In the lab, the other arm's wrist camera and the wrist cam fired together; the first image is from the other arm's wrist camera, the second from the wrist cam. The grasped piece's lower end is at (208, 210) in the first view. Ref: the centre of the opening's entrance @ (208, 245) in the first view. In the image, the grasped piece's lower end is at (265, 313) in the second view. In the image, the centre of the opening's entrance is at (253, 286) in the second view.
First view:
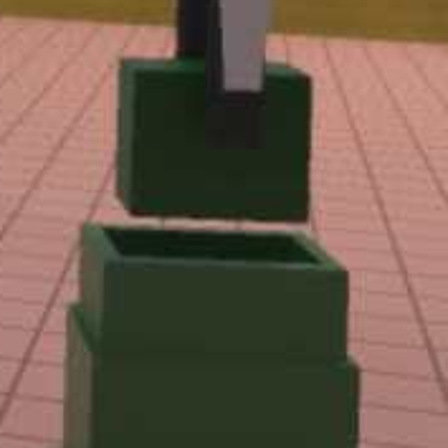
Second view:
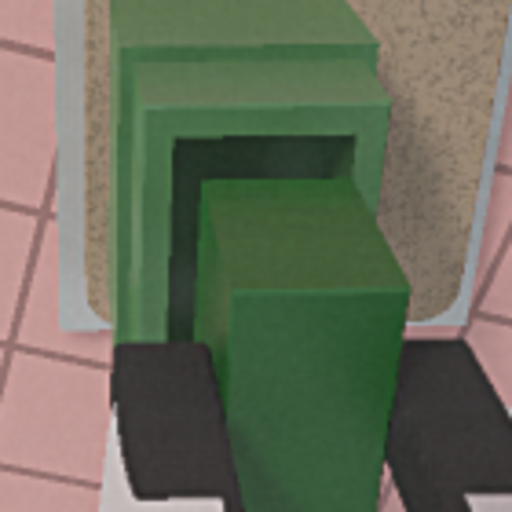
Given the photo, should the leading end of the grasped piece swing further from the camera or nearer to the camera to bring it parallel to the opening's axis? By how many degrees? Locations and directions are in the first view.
0°

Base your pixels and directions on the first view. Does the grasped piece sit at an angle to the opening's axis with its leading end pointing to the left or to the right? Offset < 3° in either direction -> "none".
none

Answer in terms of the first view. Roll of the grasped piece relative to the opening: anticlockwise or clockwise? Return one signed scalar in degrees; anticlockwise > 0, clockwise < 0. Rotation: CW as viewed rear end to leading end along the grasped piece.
0

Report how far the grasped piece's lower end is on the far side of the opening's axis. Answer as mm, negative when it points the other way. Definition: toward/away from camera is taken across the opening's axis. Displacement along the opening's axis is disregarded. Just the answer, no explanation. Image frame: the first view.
-0.5

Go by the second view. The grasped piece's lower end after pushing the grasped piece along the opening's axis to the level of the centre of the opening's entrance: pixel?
(257, 287)

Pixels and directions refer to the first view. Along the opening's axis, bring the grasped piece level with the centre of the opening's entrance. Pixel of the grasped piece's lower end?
(207, 245)
